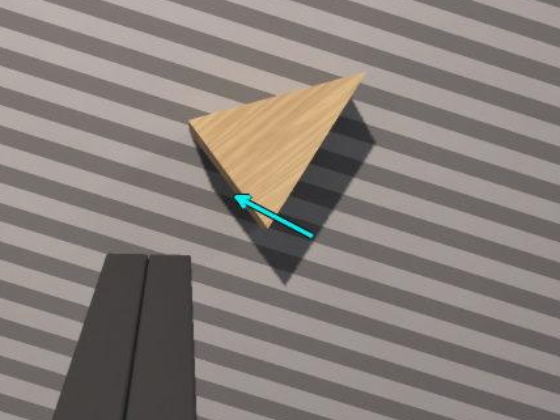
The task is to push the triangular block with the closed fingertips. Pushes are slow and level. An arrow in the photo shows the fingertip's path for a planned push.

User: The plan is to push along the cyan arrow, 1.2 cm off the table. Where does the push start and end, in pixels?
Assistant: From (310, 235) to (237, 197)

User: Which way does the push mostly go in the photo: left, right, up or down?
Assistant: left

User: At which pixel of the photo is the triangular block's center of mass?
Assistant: (269, 144)

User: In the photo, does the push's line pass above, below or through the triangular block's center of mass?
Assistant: Below it

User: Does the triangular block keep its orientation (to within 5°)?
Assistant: No.
